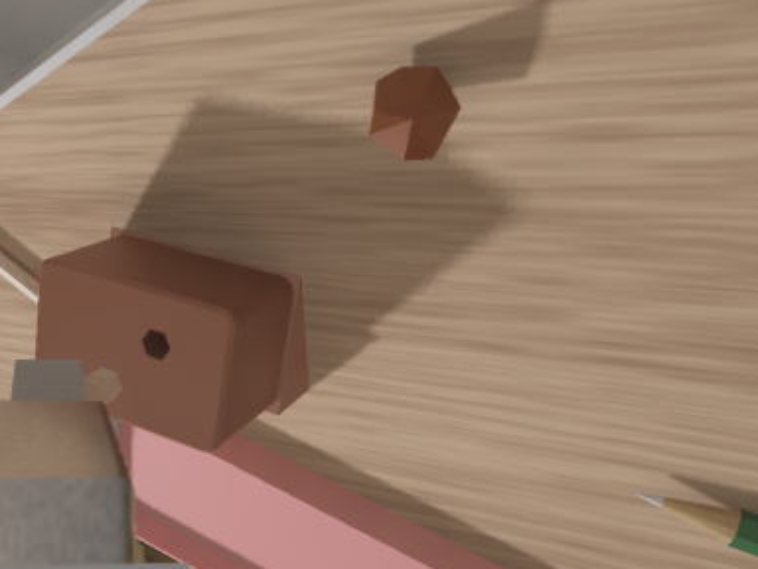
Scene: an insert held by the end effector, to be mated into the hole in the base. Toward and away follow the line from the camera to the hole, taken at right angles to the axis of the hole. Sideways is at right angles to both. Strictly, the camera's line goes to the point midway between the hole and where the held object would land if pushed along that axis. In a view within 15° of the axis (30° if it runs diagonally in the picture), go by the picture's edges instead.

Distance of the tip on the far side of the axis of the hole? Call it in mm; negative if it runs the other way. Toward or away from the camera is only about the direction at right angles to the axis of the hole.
-3.5

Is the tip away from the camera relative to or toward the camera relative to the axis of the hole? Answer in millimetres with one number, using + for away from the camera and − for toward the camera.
-3.5

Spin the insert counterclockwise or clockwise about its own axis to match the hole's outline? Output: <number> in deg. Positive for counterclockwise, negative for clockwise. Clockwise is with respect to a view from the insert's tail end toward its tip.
-3

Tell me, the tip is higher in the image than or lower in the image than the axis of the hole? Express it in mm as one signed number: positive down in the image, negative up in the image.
2.8

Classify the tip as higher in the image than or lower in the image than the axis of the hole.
Lower

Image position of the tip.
(107, 383)

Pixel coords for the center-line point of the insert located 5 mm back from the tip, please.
(95, 390)

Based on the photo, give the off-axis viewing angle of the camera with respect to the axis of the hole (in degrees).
36

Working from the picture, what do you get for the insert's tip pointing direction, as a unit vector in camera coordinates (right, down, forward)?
[0.51, -0.24, 0.82]

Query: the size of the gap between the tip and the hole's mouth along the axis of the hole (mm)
29.7

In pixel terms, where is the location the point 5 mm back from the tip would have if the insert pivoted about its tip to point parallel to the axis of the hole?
(96, 390)
